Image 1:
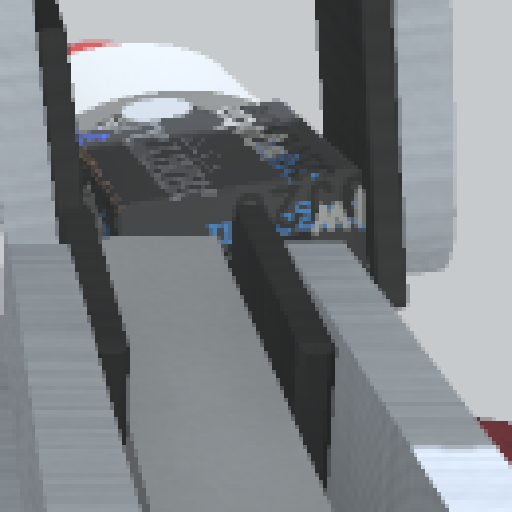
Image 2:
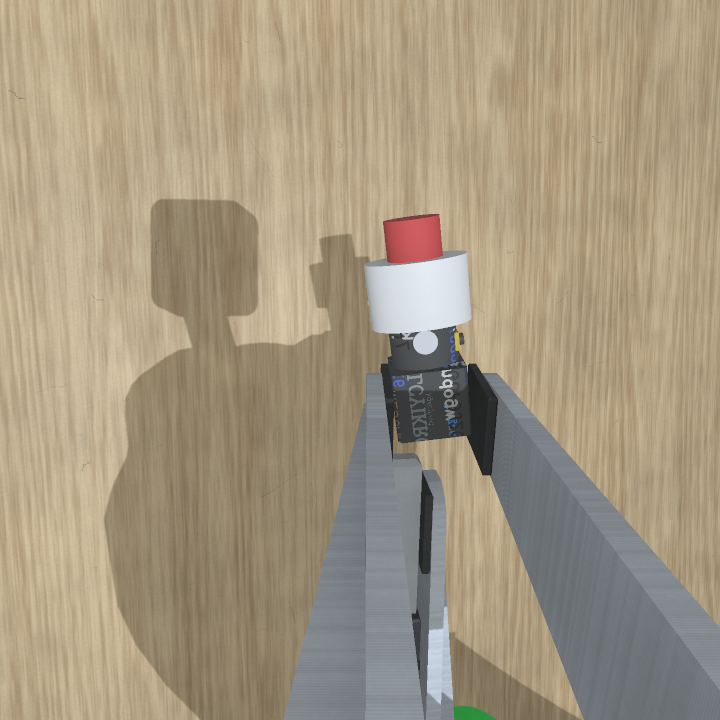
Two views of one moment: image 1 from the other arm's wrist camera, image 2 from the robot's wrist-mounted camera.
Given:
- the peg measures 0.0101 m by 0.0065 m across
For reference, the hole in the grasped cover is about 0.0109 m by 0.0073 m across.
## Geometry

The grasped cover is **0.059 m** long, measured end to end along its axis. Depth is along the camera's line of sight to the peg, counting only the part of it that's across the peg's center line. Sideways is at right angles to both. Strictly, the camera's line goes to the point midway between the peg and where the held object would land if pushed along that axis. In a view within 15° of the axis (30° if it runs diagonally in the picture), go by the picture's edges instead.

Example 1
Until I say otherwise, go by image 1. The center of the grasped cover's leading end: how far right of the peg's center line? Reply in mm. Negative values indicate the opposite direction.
7.1
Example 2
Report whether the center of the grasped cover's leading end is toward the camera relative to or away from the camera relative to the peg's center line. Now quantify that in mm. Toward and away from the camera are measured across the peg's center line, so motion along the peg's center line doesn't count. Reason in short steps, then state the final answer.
Image 1: leading end at x=248, y=284, peg at x=146, y=269
Image 2: leading end at x=431, y=426, peg at x=402, y=456
Let g be the gap along the axis, d the offset away from image 1's camera, and s the offset to the right in image 1
s ≈ 7.1 mm
In image 1 it looks -3.6 mm out along the axis: 0.37 g - 0.93 d + 0.05 s = -3.6
In image 2 it looks 8.9 mm out along the axis: 0.88 g + 0.47 d - 0.08 s = 8.9
Solving: g = 7.0 mm, d = 7.0 mm
So: away, 7.0 mm
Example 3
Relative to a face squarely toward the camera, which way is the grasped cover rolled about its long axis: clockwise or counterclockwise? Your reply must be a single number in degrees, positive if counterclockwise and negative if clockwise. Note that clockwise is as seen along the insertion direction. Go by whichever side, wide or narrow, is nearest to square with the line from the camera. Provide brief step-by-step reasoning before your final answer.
Across its leading end, its midline runs from x=125, y=305 to x=371, y=263
Square to the camera, that would run from x=150, y=363 to x=348, y=204
So it's rolled about 32° counterclockwise
So: 32
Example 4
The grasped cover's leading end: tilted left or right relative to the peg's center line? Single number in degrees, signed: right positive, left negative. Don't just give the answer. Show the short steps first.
Leading end at x=248, y=284
50 mm back along its center line: x=108, y=113
If it were straight, that would be at x=172, y=109
The difference has a component of 61.6 px left
At about 9.77 px/mm, that's 61.6 / 9.77 = 6.3 mm
Its rear end leans asin(6.3 / 50) = 7° that way, so its leading end points right
So: 7
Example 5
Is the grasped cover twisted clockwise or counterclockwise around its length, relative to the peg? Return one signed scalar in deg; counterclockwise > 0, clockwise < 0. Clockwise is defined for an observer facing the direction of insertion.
-7
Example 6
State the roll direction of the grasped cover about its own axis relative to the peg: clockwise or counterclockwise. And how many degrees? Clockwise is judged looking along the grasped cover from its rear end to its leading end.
clockwise, 7°
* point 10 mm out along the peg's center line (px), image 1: x=132, y=226
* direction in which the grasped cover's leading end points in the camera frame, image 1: [0.13, 0.30, -0.94]
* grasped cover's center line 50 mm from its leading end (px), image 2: x=414, y=254
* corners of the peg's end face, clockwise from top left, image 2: x=389, y=454, x=413, y=452, x=415, y=458, x=391, y=459
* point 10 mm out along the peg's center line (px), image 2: x=403, y=424
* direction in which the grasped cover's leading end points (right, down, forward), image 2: [0.13, 0.94, 0.32]
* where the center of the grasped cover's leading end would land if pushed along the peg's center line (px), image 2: x=430, y=448
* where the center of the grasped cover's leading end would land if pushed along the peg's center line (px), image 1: x=263, y=316
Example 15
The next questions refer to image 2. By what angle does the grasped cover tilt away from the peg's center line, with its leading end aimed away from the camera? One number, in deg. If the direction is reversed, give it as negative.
1
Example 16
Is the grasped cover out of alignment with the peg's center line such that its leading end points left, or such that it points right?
right
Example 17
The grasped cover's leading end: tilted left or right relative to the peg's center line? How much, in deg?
right, 8°
